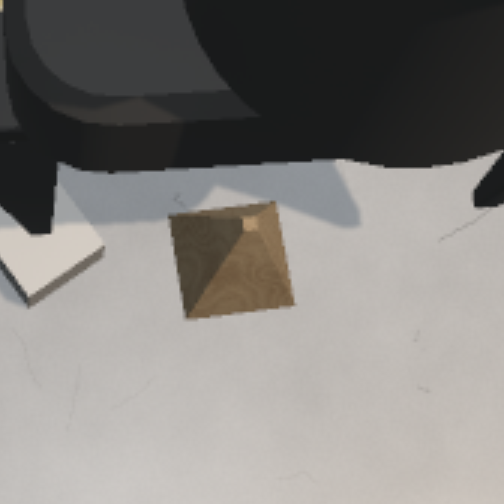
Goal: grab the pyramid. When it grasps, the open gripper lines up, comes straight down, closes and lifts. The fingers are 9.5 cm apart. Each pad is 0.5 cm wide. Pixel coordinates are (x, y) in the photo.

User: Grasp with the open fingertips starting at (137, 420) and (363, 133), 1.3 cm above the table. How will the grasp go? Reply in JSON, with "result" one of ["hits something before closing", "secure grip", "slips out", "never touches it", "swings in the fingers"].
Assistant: {"result": "slips out"}
